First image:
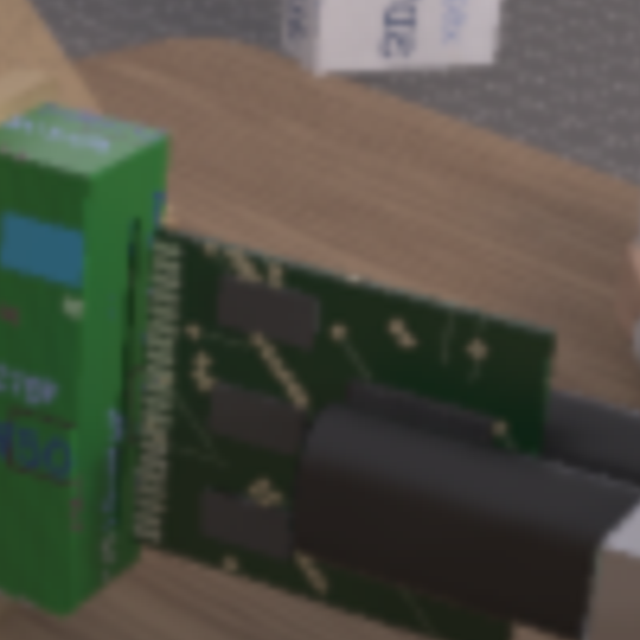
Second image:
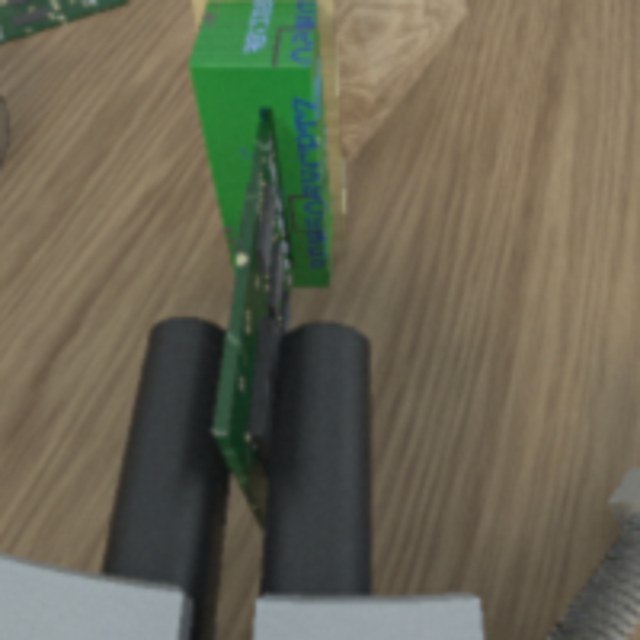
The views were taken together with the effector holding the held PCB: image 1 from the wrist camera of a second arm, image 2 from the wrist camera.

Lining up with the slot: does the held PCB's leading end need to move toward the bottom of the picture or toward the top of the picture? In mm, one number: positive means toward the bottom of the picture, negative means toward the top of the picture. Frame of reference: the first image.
0.0

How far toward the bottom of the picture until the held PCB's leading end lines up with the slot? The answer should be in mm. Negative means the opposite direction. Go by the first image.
0.0

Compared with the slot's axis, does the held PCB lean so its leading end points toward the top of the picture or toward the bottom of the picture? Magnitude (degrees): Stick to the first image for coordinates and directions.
0°
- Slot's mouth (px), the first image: (125, 381)
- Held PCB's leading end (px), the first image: (144, 387)
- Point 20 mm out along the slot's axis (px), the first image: (269, 424)
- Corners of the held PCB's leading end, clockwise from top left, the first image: (152, 229), (159, 225), (137, 535), (131, 540)
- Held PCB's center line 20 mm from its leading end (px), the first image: (290, 430)
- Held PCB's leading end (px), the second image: (276, 210)
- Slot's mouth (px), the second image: (277, 198)
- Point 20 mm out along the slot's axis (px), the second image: (267, 292)
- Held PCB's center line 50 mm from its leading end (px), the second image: (247, 487)
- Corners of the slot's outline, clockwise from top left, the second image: (258, 107), (272, 107), (294, 269), (282, 269)
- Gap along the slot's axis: 2.8 mm
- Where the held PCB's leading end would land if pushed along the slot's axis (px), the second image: (277, 198)
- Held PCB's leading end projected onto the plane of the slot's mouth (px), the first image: (125, 381)
